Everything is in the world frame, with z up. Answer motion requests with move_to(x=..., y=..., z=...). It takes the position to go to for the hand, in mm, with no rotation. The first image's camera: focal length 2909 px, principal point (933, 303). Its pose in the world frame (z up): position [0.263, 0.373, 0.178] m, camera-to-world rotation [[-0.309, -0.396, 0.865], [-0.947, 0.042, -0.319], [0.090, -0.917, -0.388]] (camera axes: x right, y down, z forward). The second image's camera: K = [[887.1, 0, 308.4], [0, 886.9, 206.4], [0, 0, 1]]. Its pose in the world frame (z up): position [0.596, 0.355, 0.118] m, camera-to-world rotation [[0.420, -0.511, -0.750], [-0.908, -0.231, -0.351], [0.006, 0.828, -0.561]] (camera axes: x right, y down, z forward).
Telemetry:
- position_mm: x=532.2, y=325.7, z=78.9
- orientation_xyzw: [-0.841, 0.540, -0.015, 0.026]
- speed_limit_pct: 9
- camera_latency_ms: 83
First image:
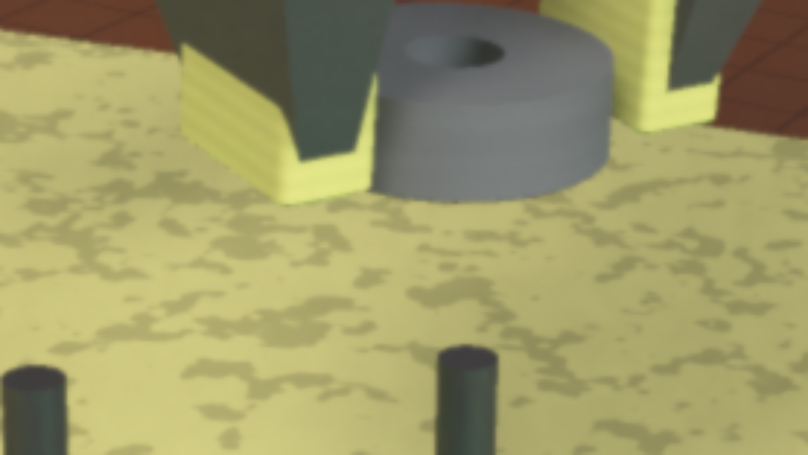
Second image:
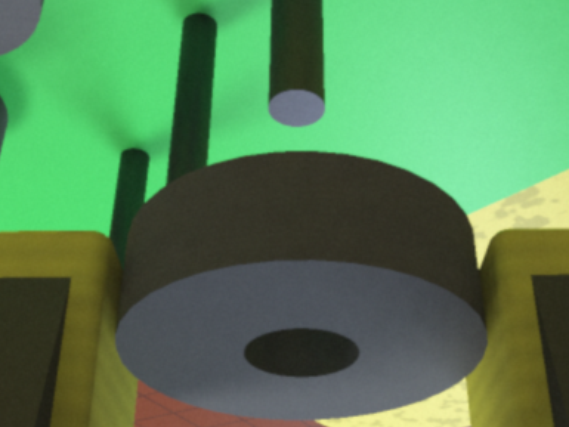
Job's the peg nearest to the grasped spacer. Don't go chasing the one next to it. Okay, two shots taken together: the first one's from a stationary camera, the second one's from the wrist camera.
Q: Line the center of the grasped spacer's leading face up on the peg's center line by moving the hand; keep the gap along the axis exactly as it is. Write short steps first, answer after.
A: Now at x=532.2, y=325.7, z=78.9
Move by x=-4.3, y=-1.4, z=0.0
x: 532.2 - 4.3 = 527.9
y: 325.7 - 1.4 = 324.3
z: 78.9 + 0.0 = 78.9
So: move_to(x=527.9, y=324.3, z=78.9)

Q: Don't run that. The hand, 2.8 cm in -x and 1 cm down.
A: move_to(x=504.2, y=325.7, z=68.9)
